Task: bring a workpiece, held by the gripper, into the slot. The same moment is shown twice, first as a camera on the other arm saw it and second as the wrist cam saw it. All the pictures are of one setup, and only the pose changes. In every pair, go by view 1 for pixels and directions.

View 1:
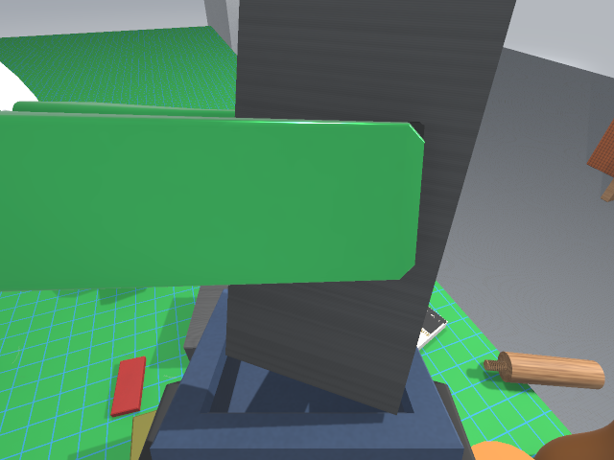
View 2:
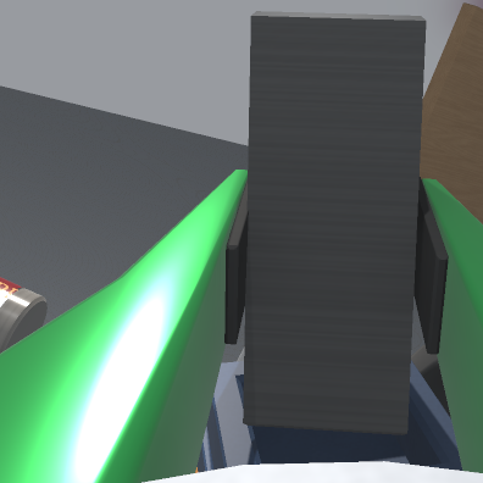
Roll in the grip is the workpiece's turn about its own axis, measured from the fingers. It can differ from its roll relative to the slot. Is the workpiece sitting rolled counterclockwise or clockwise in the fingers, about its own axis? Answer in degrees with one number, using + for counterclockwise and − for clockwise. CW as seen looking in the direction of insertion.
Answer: -3
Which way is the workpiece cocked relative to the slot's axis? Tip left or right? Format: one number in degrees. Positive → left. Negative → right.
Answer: 7
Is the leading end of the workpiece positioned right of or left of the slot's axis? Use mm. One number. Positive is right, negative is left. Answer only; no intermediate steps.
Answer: 4
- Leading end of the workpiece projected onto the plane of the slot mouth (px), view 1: (327, 342)

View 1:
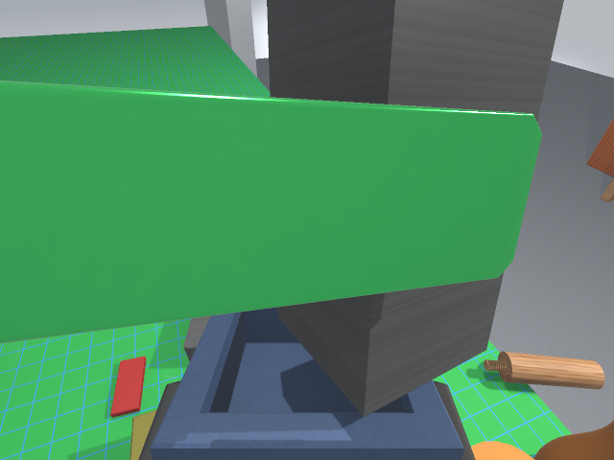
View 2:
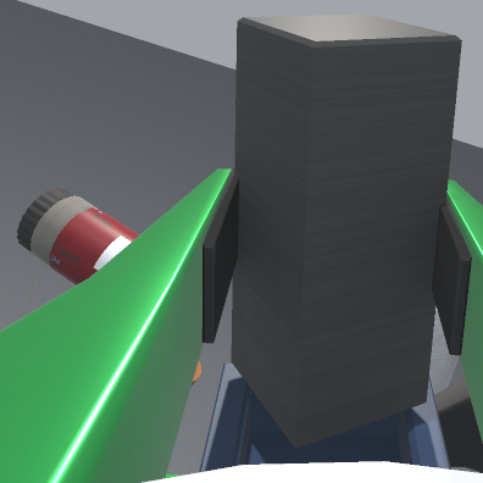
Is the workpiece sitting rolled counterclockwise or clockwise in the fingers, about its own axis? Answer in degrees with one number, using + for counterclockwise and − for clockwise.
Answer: 30
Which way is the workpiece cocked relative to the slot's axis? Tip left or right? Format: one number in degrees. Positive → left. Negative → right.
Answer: 0
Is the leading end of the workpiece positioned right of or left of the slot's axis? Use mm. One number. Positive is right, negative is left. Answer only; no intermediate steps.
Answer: 12
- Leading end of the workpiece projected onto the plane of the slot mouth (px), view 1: (373, 341)

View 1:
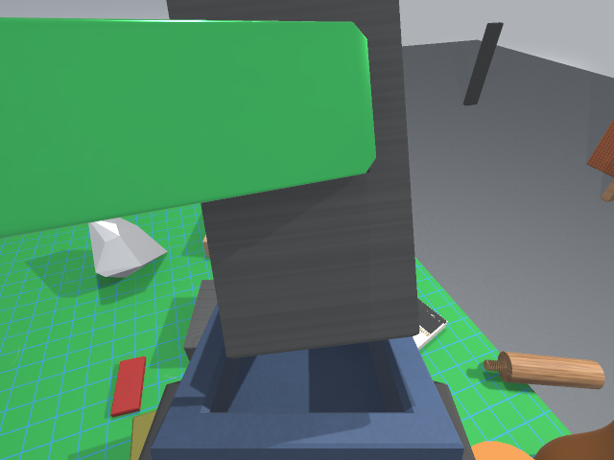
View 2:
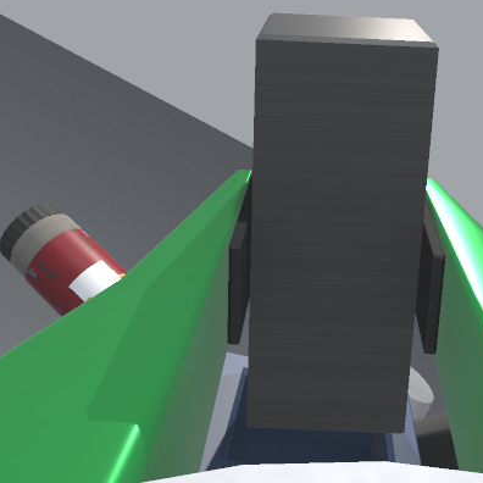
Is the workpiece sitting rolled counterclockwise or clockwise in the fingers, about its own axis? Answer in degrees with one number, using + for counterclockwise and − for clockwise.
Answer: 1
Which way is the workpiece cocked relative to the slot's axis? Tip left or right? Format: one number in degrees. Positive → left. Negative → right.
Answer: -7
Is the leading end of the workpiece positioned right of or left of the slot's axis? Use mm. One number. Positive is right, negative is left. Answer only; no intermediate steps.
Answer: 2
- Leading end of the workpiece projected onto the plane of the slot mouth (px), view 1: (317, 345)

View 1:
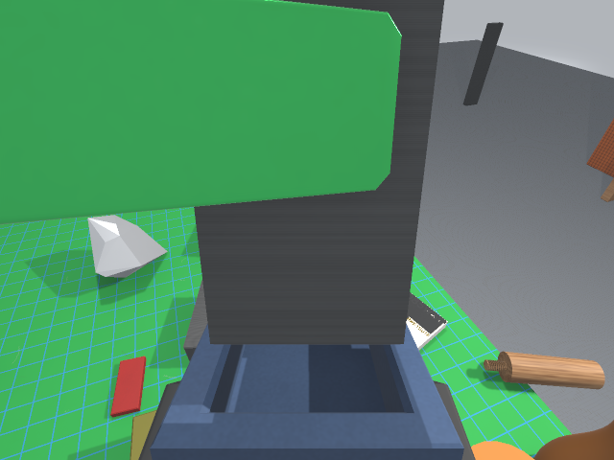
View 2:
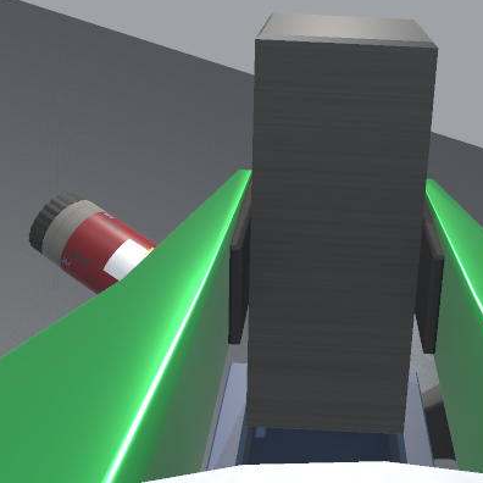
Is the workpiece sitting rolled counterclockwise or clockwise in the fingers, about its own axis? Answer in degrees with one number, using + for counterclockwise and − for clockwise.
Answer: 0
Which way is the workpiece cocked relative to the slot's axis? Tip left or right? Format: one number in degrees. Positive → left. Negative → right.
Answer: 0
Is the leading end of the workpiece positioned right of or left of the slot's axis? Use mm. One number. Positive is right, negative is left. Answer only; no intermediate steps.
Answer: 0
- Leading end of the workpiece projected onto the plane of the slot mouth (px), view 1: (307, 342)

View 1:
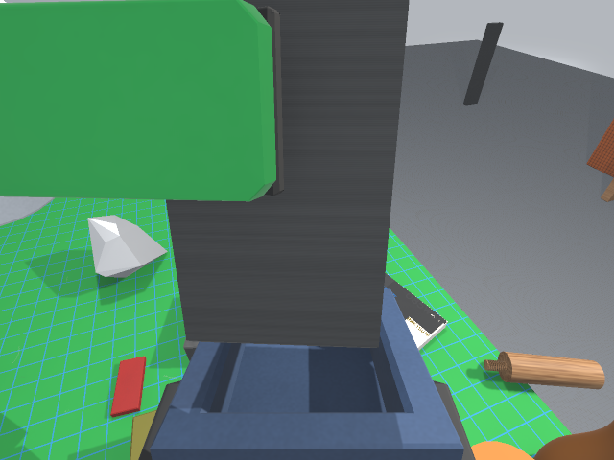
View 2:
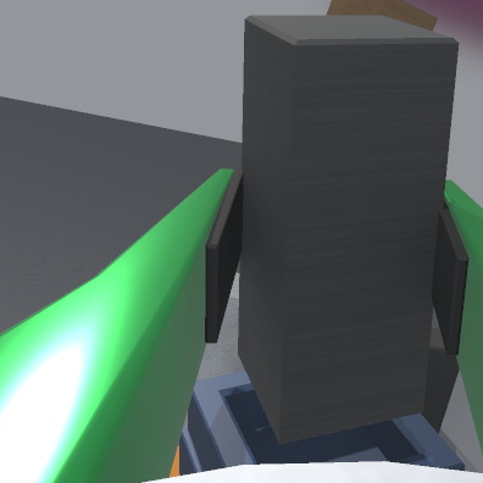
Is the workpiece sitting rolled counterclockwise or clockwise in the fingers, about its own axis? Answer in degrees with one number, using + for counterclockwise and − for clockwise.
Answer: 22
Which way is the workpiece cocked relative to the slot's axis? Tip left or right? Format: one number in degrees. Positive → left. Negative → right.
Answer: 0
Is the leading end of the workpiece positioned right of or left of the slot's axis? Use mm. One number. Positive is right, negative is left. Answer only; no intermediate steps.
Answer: -3
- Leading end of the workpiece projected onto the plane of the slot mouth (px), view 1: (291, 342)
